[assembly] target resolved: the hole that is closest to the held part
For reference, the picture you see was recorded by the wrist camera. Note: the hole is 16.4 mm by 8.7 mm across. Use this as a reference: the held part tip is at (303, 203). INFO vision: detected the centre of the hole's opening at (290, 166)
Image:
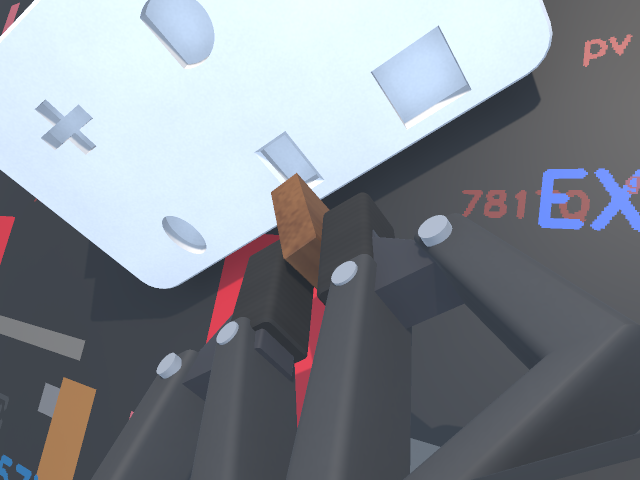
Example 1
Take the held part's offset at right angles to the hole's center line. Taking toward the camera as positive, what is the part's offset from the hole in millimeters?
1.5 mm
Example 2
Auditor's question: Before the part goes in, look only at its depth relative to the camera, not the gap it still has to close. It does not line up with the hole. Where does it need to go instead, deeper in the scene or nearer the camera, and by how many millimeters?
Deeper in the scene, 1.5 mm
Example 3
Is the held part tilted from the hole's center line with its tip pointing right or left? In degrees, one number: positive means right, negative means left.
-10
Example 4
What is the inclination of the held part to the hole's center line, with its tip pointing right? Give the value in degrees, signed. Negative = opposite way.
-10
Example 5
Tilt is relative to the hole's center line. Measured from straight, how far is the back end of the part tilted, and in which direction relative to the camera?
3°, toward the camera
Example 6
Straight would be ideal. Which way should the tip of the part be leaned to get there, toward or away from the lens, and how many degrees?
Toward the lens, 3°
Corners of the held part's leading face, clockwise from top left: (270, 191), (296, 172), (333, 214), (309, 231)
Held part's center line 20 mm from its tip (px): (317, 250)
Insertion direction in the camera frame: [-0.01, -0.60, 0.80]
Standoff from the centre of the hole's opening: 21.1 mm
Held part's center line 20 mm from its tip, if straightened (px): (300, 254)
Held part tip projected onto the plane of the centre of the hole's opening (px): (304, 163)
